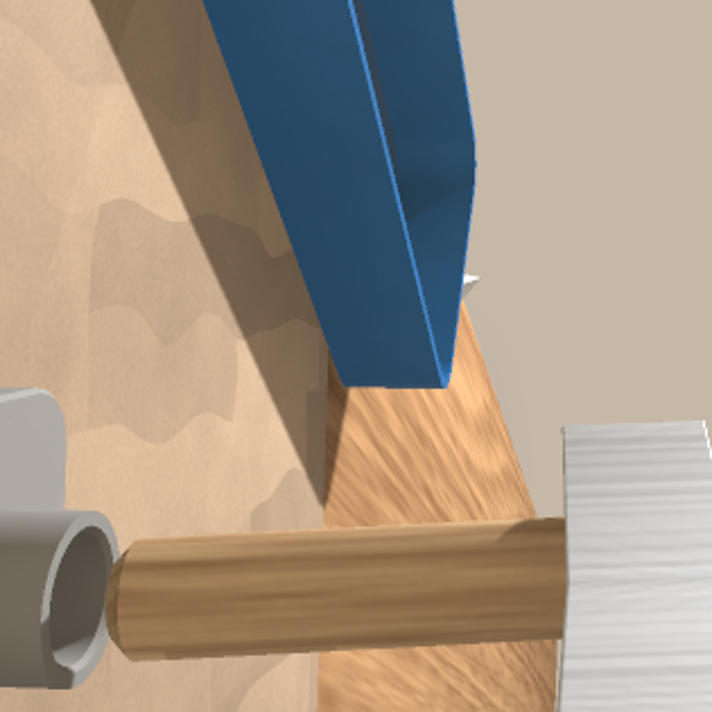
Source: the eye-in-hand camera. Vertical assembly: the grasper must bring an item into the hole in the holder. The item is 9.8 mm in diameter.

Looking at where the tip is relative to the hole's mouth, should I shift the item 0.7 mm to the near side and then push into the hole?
No. That move goes the wrong way. Swing the item's back end 4° toward the bottom of the picture and 4° to the near side, pivoting on its tip. Shift the item 0.7 mm to the far side. Then push it straight in.

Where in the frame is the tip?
(119, 600)

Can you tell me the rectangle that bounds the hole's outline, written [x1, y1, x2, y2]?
[51, 532, 111, 666]

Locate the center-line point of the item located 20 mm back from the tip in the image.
(360, 587)

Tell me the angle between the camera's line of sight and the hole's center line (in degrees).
66

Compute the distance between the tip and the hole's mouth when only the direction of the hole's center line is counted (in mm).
3.4

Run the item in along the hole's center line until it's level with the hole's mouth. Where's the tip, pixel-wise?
(79, 598)
